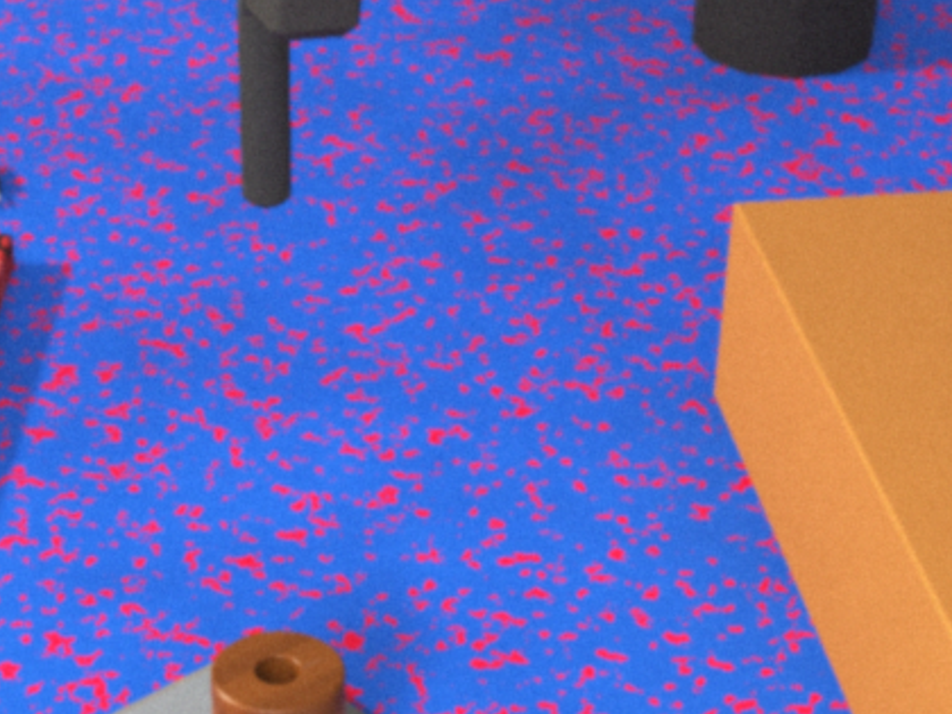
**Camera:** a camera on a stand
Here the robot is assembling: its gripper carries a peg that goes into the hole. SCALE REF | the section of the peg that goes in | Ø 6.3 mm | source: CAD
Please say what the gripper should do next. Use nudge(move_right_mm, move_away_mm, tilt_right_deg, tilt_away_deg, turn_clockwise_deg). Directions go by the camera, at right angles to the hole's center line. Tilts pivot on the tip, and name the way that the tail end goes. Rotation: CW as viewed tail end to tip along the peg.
nudge(0.0, 0.0, 0, 0, 0)
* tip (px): (267, 199)
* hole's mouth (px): (277, 669)
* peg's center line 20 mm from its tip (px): (263, 51)
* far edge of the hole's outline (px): (277, 655)
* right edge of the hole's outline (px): (300, 669)
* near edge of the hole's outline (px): (278, 684)
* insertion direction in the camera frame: [0.01, 0.80, 0.60]
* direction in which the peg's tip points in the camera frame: [0.01, 0.80, 0.60]
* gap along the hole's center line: 75.9 mm
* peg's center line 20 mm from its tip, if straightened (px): (263, 51)
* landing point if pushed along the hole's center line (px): (278, 669)
